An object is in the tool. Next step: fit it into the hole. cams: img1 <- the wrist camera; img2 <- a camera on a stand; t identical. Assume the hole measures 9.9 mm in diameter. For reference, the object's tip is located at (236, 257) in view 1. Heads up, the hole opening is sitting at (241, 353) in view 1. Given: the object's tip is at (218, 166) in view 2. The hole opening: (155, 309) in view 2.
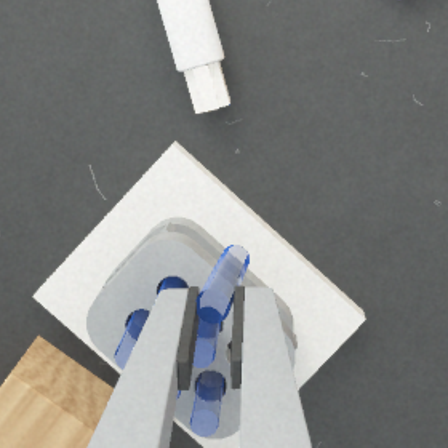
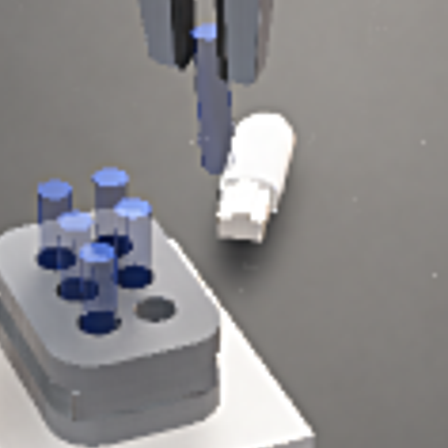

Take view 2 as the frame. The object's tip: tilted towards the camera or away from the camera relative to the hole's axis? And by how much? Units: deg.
4.3 deg towards
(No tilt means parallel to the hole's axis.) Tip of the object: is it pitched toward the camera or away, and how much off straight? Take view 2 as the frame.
Toward, 4.3°
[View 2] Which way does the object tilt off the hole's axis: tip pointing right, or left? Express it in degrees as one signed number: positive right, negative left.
4.1
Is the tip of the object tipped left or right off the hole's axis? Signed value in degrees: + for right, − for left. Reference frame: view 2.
4.1
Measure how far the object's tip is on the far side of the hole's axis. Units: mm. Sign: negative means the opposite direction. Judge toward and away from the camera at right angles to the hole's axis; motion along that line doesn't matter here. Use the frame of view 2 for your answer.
34
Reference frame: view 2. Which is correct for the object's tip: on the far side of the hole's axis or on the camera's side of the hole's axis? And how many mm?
34 mm to the far side
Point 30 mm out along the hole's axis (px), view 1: (236, 408)
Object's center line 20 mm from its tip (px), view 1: (224, 282)
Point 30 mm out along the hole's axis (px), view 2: (155, 201)
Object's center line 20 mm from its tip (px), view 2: (213, 91)
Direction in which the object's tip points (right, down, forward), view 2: [0.08, 0.81, 0.58]
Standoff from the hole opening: 18 mm
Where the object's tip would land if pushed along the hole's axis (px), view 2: (217, 229)
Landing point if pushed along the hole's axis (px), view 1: (239, 236)
